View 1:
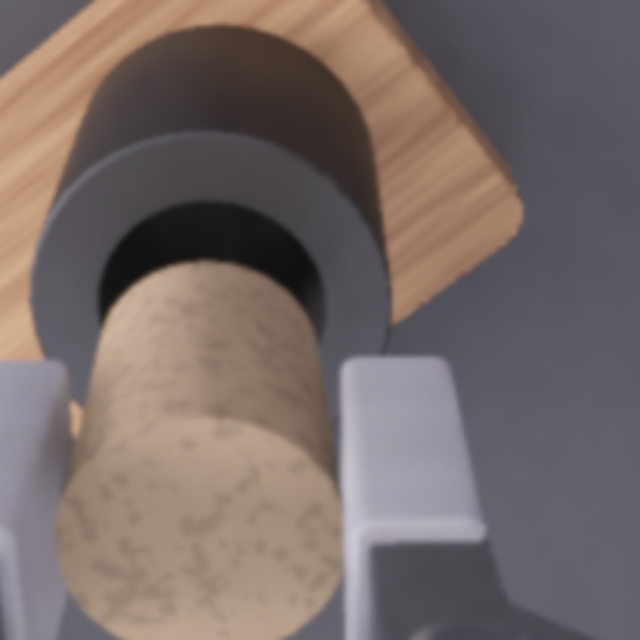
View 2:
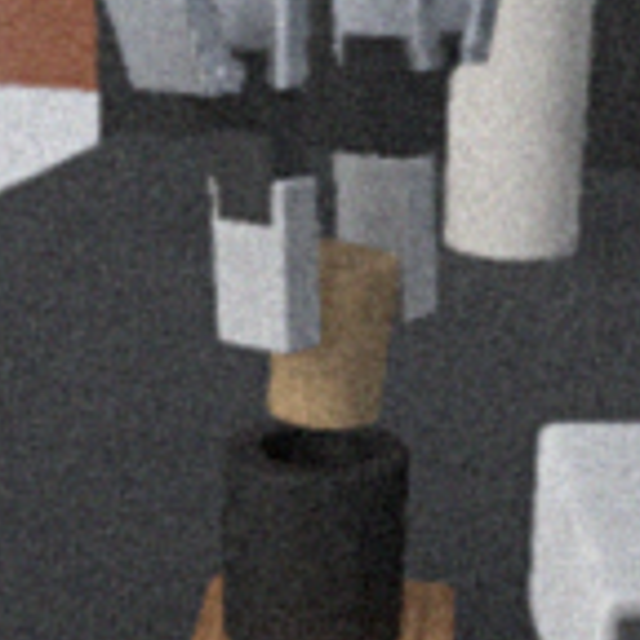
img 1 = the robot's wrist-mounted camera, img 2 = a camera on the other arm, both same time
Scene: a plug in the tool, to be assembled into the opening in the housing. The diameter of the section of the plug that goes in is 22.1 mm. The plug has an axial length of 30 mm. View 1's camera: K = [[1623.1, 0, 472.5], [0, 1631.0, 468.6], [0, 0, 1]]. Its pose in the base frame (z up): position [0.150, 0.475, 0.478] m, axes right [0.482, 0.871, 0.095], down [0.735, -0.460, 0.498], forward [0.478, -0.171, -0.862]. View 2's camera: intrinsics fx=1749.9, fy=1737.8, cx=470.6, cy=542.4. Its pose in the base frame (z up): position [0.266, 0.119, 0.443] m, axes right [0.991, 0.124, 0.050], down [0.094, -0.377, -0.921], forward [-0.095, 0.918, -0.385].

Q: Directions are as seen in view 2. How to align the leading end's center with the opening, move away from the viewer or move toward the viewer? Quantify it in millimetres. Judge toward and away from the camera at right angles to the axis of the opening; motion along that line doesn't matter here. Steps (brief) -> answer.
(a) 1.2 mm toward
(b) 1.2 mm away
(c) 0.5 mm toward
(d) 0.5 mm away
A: View 2: leading end at (324, 409), opening at (316, 447)
View 1: leading end at (210, 361), opening at (212, 308)
Let g be the gap along the axis, d the offset away from view 2's camera, and s the offset to the right in view 2
s ≈ 1.4 mm
In view 2 it looks 7.3 mm out along the axis: 0.94 g + 0.34 d = 7.3
In view 1 it looks 5.0 mm out along the axis: 0.41 g - 0.7 d + 0.58 s = 5.0
Solving: g = 8.2 mm, d = -1.2 mm
Final answer: b
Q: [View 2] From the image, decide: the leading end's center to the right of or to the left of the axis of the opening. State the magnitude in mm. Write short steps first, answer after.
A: Leading end at (324, 409), opening at (316, 447)
Gap along the axis ≈ 8.2 mm
Pushed straight in, it lands at (323, 449)
Its miss has a component of 7.1 px to the right
Scale that way ≈ 5.21 px/mm
Offset = 7.1 / 5.21 = 1.4 mm
Final answer: Right, 1.4 mm
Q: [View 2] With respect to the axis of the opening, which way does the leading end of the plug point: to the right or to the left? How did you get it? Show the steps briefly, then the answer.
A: Leading end at (324, 409)
30 mm back along its center line: (335, 256)
If it were straight, that would be at (327, 255)
The difference has a component of 8.5 px to the right
At about 5.45 px/mm, that's 8.5 / 5.45 = 1.6 mm
Its rear end leans asin(1.6 / 30) = 3° that way, so its leading end points to the left
Final answer: Left
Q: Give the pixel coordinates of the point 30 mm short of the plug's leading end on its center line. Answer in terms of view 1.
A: (203, 542)
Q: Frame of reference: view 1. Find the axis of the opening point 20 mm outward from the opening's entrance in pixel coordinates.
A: (203, 401)
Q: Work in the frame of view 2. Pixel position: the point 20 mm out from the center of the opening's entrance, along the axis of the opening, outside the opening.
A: (318, 348)
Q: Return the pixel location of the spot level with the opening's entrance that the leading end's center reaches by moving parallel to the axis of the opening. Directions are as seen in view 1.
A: (213, 325)
